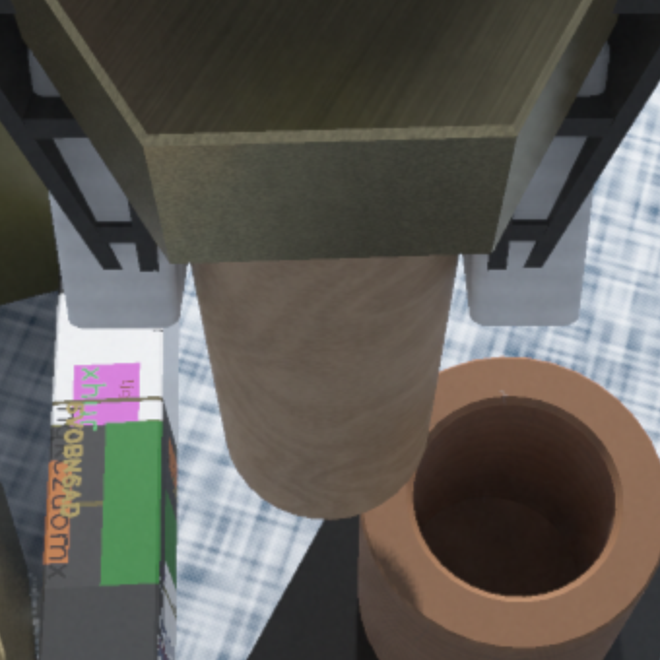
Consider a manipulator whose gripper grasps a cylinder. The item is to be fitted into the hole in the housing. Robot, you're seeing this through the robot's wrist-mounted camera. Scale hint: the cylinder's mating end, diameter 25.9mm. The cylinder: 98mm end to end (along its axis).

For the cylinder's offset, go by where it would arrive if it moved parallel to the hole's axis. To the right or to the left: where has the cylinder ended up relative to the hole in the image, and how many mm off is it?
To the left, 25 mm
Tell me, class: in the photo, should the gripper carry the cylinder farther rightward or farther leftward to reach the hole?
It should carry it farther rightward.
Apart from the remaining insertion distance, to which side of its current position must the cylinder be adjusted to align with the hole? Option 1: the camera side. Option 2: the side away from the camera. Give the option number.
1
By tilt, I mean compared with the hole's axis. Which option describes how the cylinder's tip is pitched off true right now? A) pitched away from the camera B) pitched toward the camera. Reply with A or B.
A
